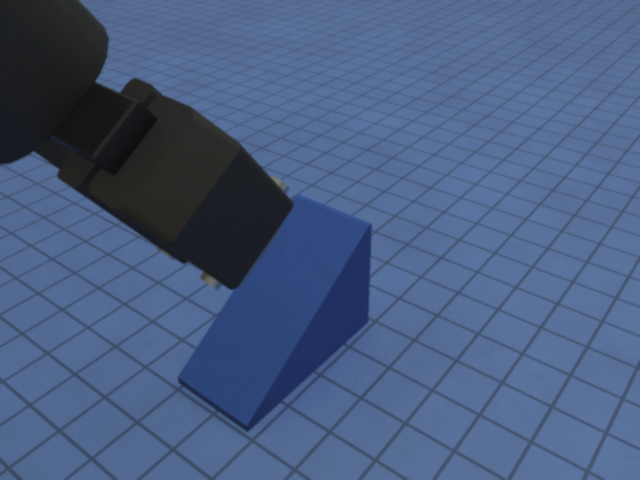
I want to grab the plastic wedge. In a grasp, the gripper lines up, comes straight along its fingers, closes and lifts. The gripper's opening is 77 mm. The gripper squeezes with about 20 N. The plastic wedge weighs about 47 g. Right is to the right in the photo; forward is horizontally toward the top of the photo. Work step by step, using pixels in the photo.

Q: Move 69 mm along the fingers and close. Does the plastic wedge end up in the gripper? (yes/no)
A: Open fingertips: (201, 242) and (340, 329)
Their height above the table: 16 mm
Way in: clear.
The fingers overlap it by 15 mm from their tips.
Width at the pads: 32 mm
Once gripped, the pads press on it head-on.
Weight: about 47 g
Center of mass: (294, 305)
The pads can hold that.
Answer: yes
